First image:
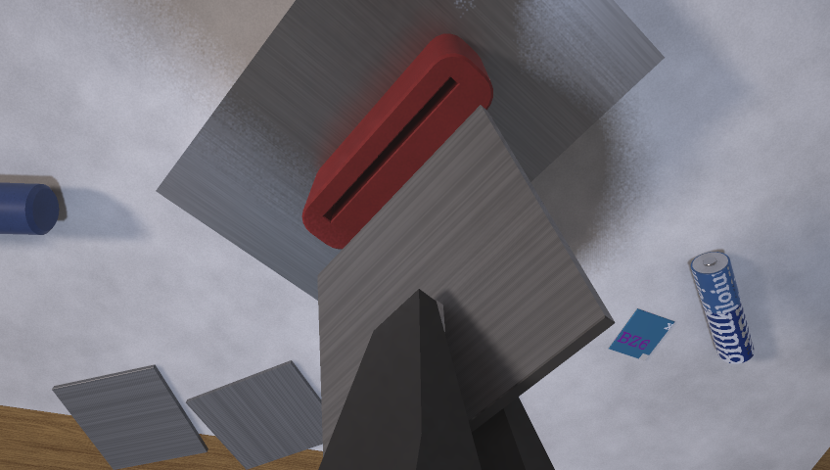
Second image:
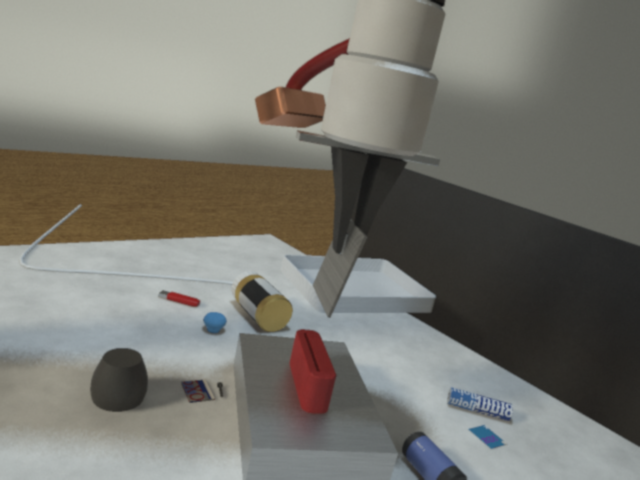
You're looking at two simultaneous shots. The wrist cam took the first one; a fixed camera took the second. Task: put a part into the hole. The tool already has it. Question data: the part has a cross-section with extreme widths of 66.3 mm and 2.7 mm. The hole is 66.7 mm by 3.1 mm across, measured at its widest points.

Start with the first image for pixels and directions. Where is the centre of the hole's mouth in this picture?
x=386, y=154

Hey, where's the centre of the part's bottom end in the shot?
x=396, y=198

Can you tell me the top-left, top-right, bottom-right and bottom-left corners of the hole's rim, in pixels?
x=450, y=77, x=458, y=83, x=330, y=221, x=323, y=216

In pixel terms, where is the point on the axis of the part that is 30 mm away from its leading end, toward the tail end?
x=413, y=270

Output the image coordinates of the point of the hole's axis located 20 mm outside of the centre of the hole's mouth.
x=384, y=178

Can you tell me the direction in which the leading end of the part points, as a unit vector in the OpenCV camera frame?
[-0.15, -0.59, 0.79]

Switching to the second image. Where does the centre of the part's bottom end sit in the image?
x=320, y=300

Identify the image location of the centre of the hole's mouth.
x=311, y=350

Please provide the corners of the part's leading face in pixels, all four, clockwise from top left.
x=312, y=285, x=315, y=286, x=330, y=318, x=327, y=317

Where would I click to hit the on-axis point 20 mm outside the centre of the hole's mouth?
x=316, y=330

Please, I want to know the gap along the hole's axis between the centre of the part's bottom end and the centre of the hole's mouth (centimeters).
4.5 cm

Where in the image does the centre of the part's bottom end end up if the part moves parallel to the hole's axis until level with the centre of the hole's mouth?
x=310, y=346

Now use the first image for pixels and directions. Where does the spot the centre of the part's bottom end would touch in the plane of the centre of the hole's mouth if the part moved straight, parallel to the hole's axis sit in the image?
x=400, y=139

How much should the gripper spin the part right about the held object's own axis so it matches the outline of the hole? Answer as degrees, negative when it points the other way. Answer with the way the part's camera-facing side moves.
0

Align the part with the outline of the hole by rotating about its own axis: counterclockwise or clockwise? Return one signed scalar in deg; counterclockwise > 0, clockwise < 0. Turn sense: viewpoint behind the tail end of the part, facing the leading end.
0

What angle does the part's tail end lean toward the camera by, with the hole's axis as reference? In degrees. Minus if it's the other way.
-7

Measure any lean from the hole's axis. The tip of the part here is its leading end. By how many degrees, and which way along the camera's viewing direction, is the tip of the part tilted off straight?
7° toward the camera

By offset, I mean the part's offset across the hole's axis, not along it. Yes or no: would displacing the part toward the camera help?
No

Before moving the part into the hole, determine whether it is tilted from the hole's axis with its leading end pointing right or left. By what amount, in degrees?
left, 10°
